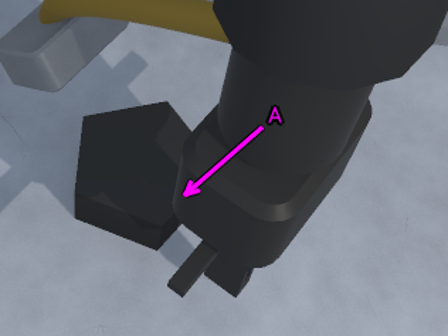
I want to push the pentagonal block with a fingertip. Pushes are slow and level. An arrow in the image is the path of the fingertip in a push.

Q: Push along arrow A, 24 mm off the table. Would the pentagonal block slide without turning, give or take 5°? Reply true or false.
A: false
